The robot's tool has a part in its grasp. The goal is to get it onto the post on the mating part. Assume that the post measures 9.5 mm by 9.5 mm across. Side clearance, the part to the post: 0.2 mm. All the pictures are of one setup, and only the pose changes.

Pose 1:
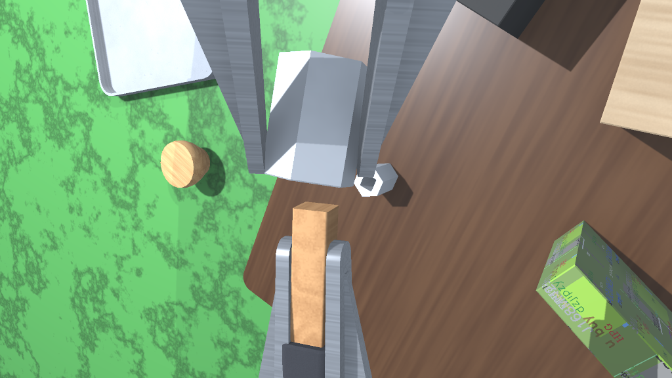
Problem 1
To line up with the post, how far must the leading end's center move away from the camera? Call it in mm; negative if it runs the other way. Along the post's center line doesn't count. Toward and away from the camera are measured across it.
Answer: 6.3
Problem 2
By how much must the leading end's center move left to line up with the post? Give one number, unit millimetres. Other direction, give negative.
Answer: -2.2
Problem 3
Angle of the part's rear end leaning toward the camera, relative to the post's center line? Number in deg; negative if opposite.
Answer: -5
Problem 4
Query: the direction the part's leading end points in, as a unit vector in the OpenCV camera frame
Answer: [-0.16, 0.98, 0.07]

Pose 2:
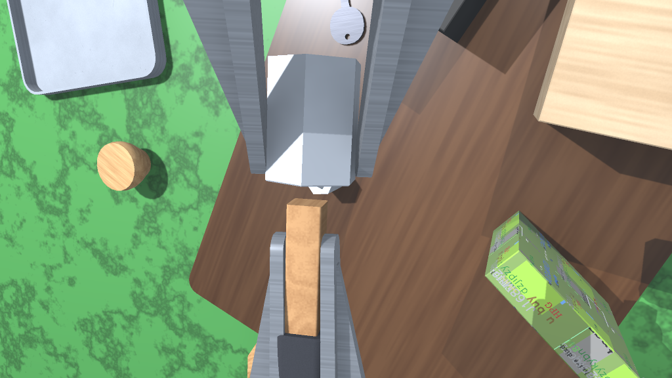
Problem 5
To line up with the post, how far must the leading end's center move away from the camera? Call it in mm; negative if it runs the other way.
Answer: 12.3
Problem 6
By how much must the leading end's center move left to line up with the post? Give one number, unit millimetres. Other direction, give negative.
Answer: 0.9
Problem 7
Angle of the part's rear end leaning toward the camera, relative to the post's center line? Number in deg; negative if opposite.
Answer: -2
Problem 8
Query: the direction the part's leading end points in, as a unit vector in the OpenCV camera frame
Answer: [-0.04, 0.99, 0.14]

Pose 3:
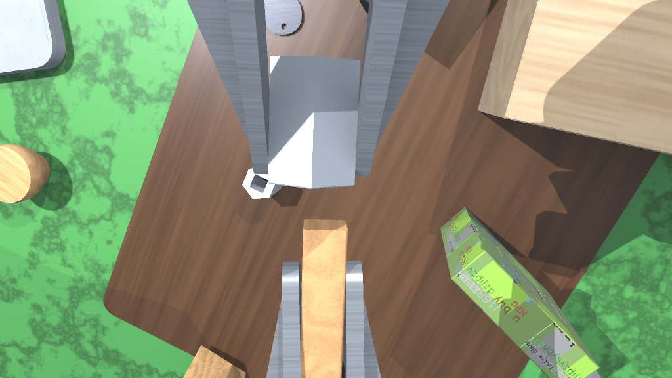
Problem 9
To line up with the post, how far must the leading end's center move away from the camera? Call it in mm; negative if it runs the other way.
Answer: -12.4
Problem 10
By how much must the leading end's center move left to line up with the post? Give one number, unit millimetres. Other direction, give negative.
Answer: -3.4
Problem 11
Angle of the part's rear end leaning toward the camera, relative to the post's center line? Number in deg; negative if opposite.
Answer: 0
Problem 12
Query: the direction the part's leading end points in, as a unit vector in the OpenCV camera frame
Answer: [-0.04, 0.98, 0.17]

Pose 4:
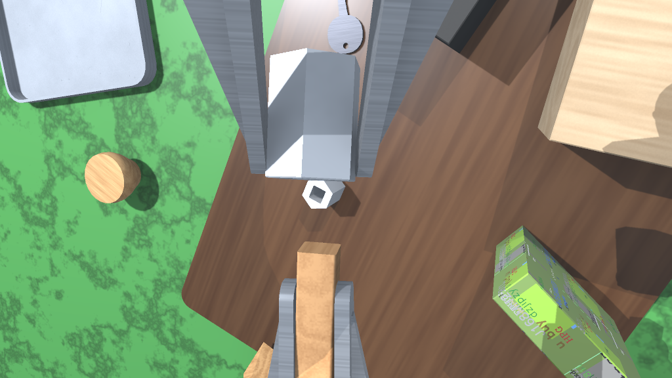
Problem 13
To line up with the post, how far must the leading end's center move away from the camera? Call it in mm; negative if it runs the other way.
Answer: -0.1
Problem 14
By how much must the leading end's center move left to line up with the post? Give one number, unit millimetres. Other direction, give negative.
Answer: -2.5
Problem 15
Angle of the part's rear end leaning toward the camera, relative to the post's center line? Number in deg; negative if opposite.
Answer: -10
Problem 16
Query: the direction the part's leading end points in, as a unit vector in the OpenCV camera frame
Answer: [-0.04, 1.00, 0.00]

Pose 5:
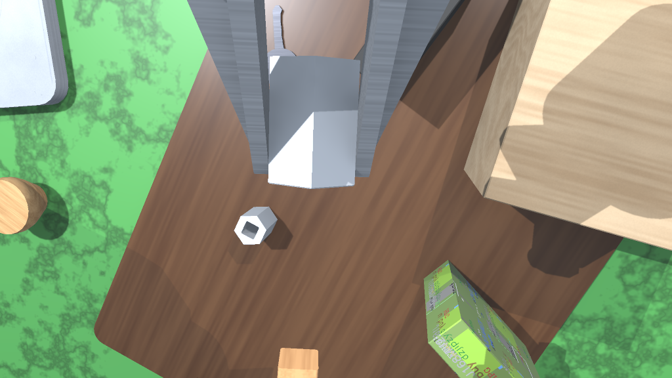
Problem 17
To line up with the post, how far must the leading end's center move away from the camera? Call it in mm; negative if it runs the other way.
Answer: -7.0
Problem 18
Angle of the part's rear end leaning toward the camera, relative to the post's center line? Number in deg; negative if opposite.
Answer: 0
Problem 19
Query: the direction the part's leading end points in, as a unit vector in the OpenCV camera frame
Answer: [-0.04, 0.98, 0.17]

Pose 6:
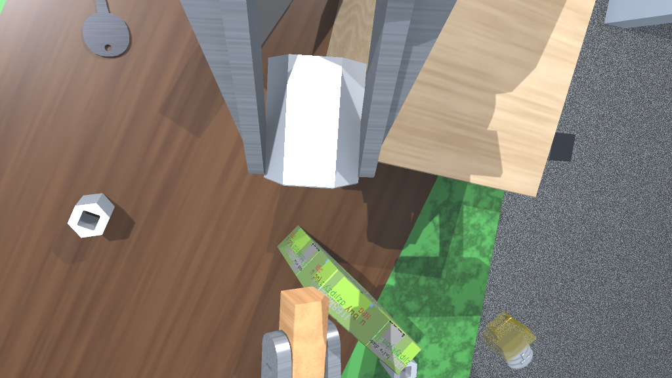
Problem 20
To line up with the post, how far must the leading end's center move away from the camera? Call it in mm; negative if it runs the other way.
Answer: -0.1
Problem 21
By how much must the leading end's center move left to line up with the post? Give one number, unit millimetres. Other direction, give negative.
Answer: 0.0
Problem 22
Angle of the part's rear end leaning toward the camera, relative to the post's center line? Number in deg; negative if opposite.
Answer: 0
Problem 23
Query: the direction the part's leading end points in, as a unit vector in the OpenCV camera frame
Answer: [-0.06, 0.99, 0.16]

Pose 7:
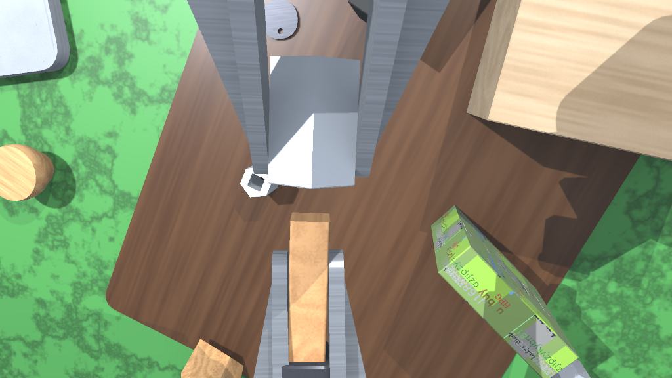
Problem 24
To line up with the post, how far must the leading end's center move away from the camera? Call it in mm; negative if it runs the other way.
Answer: 0.0
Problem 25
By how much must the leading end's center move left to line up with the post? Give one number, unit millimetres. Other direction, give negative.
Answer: 0.0
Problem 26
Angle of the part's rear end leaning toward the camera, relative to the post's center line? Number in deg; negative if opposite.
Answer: 0
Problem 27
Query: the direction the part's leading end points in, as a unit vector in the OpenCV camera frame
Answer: [-0.04, 0.98, 0.17]

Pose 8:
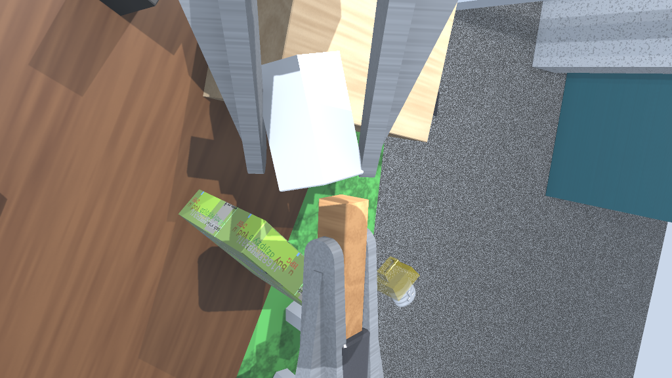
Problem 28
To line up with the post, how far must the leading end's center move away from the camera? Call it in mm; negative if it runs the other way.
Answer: 5.7
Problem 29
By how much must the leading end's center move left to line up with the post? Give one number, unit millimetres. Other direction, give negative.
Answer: -6.1
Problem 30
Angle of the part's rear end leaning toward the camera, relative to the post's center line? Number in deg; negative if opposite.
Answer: -2
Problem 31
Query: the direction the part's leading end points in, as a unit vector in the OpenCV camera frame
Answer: [0.20, 0.97, 0.13]
